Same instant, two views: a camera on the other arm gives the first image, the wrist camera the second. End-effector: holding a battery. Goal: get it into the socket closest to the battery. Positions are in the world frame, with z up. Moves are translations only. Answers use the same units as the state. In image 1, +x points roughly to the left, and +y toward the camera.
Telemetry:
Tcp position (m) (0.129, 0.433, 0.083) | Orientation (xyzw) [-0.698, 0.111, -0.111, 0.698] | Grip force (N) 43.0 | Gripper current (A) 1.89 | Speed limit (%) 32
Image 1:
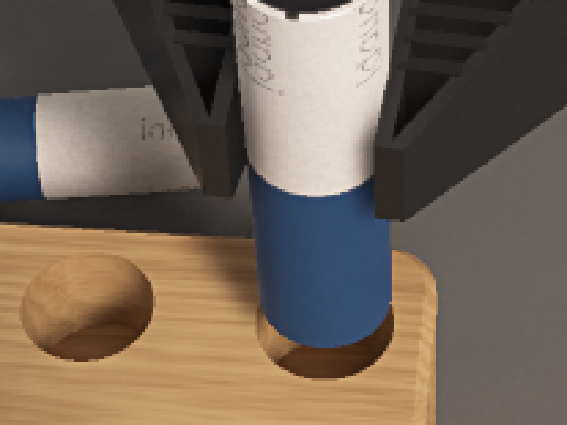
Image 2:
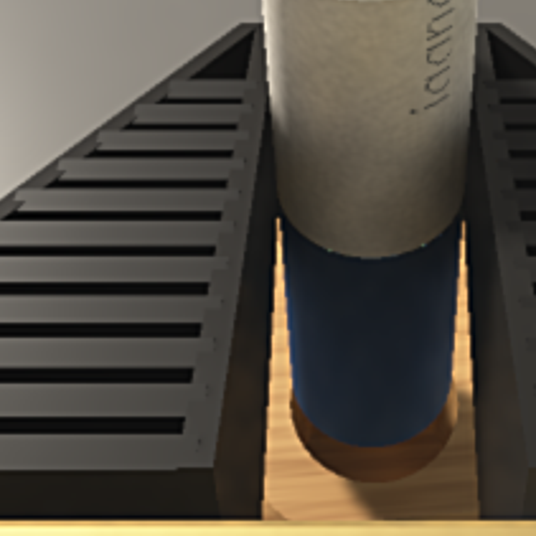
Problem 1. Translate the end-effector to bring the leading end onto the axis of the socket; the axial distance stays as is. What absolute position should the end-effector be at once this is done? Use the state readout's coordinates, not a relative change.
(0.129, 0.433, 0.083)
